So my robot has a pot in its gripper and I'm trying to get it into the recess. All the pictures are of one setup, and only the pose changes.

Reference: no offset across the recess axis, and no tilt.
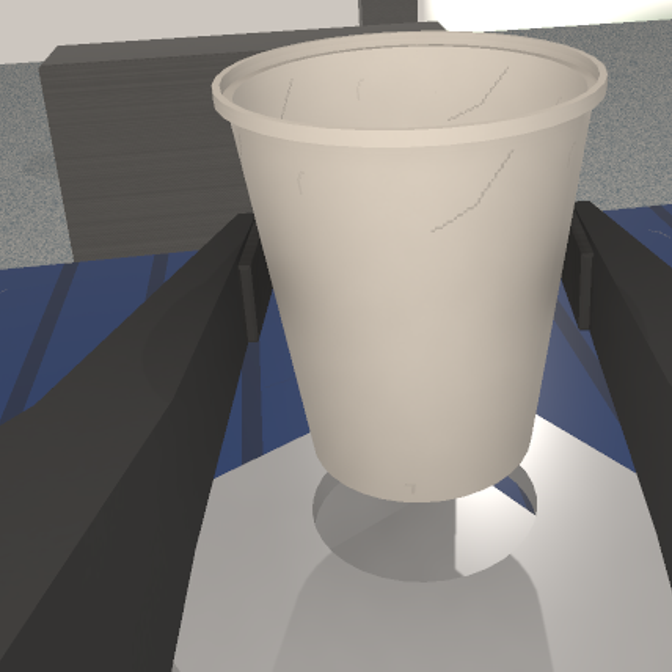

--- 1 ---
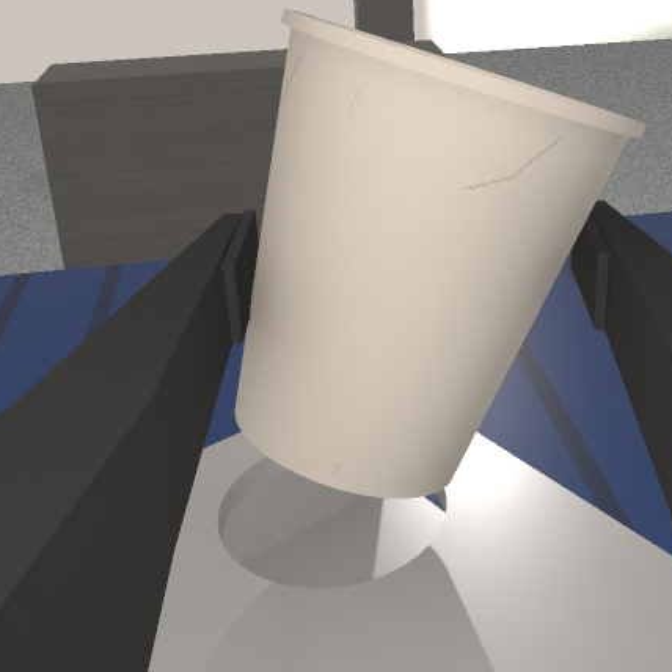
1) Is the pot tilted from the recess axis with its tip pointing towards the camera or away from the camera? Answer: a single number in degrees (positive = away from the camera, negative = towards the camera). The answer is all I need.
-8.6
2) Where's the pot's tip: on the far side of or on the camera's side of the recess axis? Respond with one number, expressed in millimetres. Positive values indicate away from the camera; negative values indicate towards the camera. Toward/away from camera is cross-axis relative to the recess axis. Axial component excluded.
-4

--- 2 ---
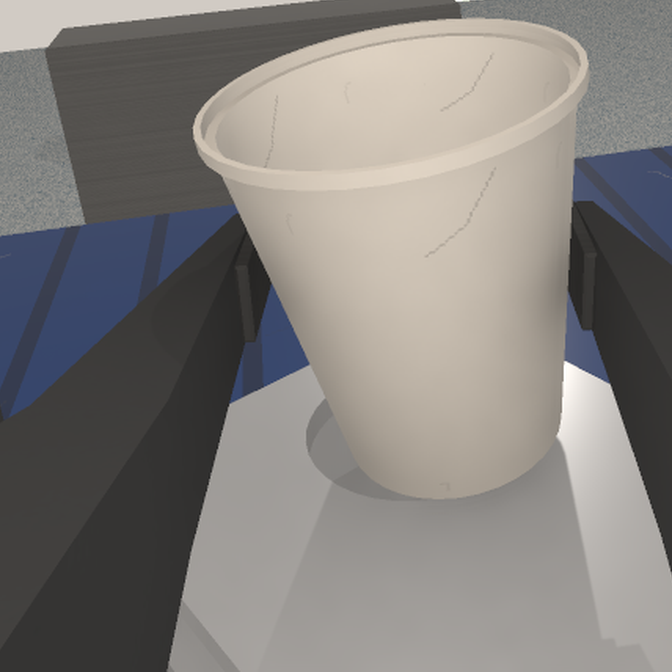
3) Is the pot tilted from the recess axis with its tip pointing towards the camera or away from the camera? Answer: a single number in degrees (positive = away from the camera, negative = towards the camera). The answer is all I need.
3.6
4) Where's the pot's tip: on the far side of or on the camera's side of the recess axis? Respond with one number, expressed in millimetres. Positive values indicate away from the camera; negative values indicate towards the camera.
-3

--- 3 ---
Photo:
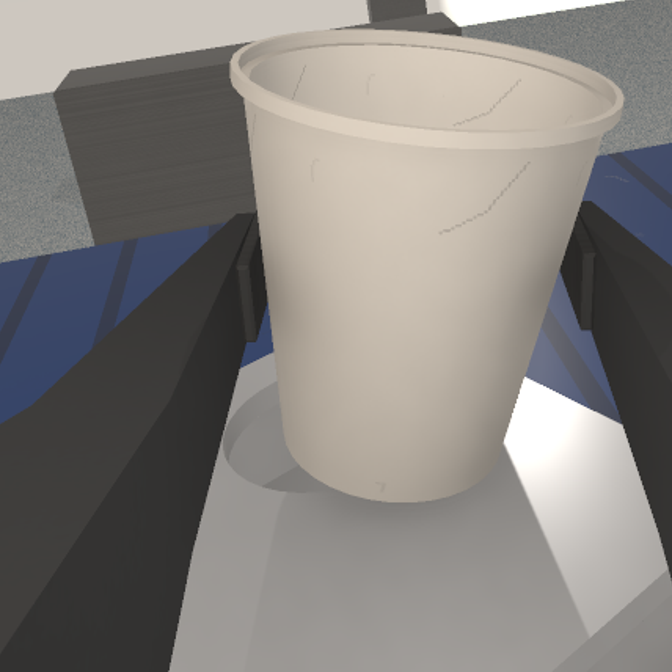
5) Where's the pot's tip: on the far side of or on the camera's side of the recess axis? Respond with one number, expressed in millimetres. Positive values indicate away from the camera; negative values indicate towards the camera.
-12

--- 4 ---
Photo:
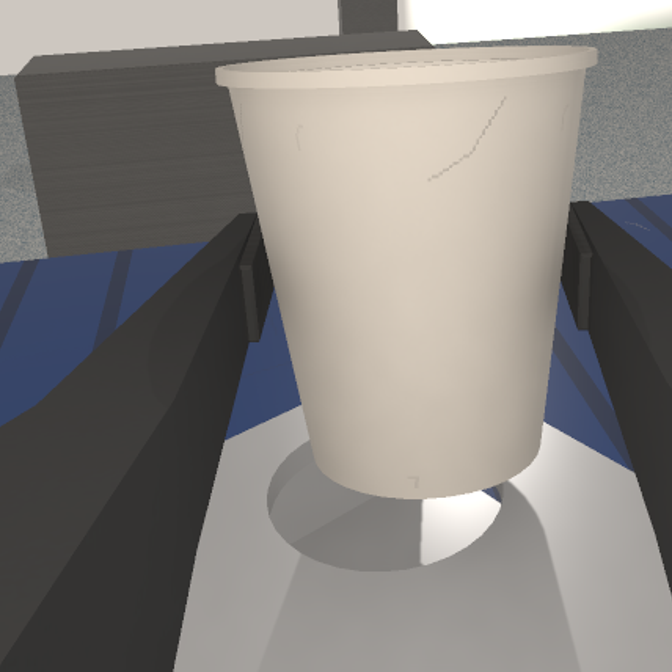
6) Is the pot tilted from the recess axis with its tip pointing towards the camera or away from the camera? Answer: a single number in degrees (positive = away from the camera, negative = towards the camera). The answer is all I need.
-10.1
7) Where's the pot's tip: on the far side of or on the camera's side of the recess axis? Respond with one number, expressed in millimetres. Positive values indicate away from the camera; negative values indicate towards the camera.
0

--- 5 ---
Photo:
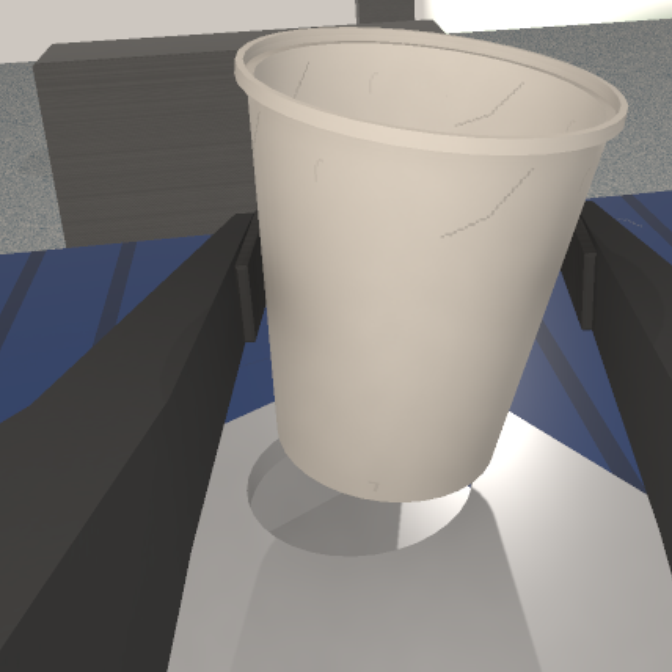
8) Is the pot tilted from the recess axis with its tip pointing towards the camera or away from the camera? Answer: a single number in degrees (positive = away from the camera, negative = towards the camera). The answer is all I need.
1.0
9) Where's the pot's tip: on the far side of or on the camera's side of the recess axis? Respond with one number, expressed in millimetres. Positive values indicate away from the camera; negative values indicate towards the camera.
-1

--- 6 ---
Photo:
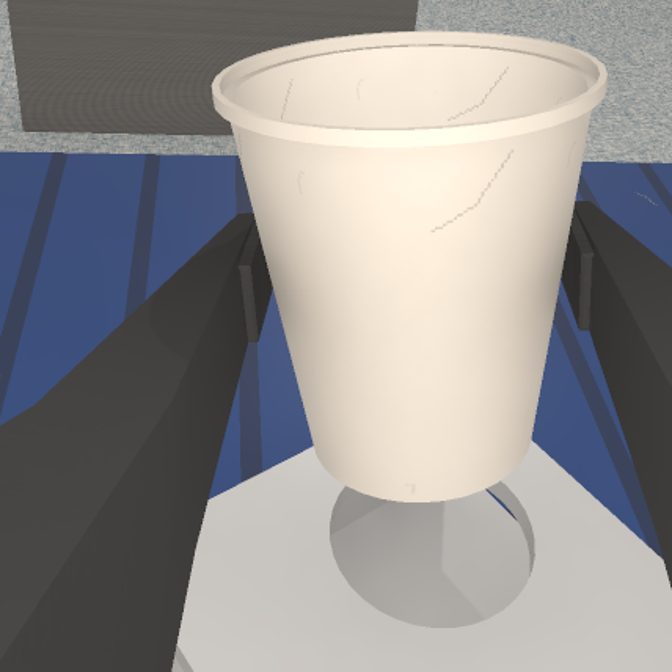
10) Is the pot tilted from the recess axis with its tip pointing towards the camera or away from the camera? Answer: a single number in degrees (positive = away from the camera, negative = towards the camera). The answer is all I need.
-10.2
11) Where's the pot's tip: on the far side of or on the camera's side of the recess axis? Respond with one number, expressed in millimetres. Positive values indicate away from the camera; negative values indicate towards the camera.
-3

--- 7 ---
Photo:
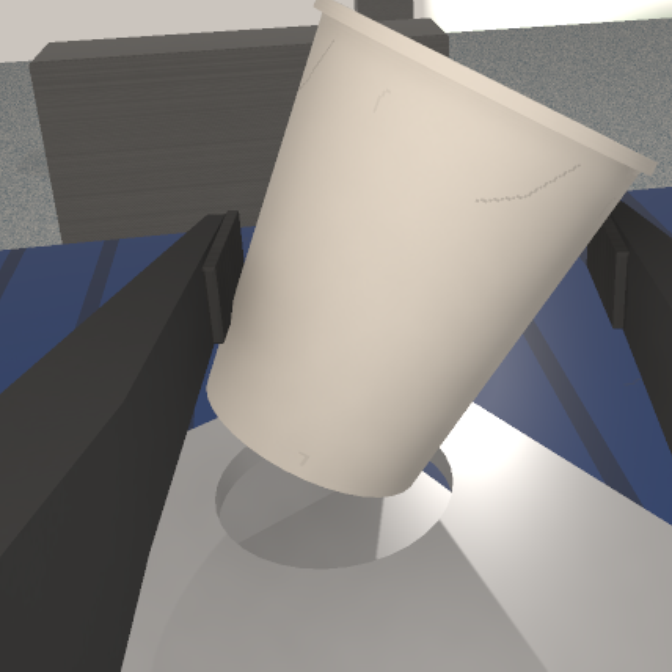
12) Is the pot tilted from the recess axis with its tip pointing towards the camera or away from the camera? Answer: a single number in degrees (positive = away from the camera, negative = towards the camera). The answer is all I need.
-8.1
